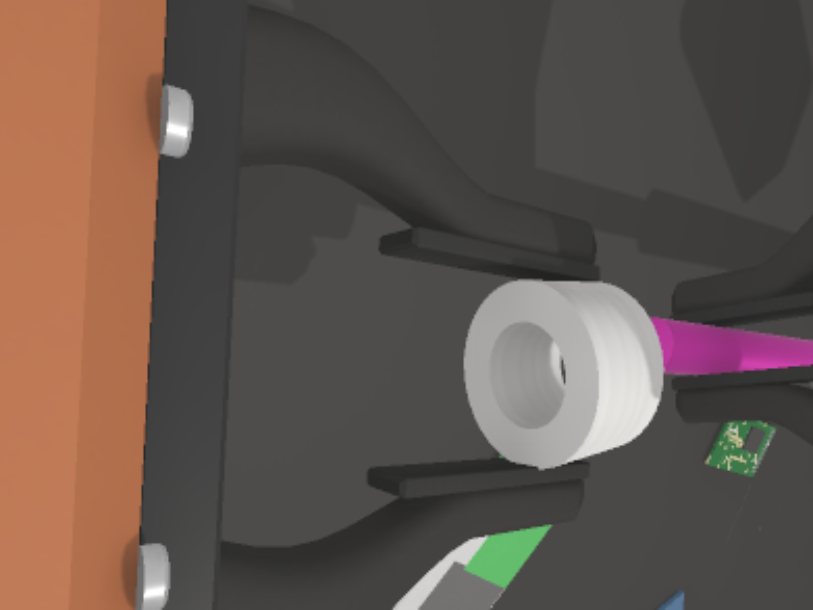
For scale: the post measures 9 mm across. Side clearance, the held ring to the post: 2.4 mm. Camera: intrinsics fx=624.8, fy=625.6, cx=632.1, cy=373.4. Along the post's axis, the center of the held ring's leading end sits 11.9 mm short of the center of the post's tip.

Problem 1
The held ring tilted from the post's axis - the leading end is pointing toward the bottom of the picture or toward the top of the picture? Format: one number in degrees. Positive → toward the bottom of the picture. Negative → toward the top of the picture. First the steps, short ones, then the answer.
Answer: Leading end at [595, 365]
10 mm back along its center line: [547, 372]
If it were straight, that would be at [539, 362]
The difference has a component of 9.3 px toward the bottom of the picture
At about 7.5 px/mm, that's 9.3 / 7.5 = 1.2 mm
Its rear end leans asin(1.2 / 10) = 7° that way, so its leading end points toward the top of the picture
Answer: -7

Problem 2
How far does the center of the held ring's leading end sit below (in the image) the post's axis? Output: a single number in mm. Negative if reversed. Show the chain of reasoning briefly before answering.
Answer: Leading end at [595, 365], post at [645, 344]
Gap along the axis ≈ 11.9 mm
Pushed straight on, it lands at [651, 369]
Its miss has a component of 24.3 px toward the bottom of the picture
Scale that way ≈ 6.26 px/mm
Offset = 24.3 / 6.26 = 3.9 mm
Answer: 3.9

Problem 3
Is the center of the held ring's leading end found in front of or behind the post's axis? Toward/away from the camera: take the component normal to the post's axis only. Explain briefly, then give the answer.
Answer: Leading end at [595, 365], post at [645, 344]
Gap along the axis ≈ 11.9 mm
Pushed straight on, it lands at [651, 369]
Its miss has a component of 8.3 px toward the viewer
Scale that way ≈ 4.52 px/mm
Offset = 8.3 / 4.52 = 1.8 mm
Answer: In front

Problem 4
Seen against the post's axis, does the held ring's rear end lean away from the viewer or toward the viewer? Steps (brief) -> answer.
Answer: If it were straight, the held ring would be seen about 49° from end-on
It's seen about 40° from end-on
Its rear end leans 49 - 40 = 9° toward the viewer, so its leading end points away from the viewer
Answer: Toward
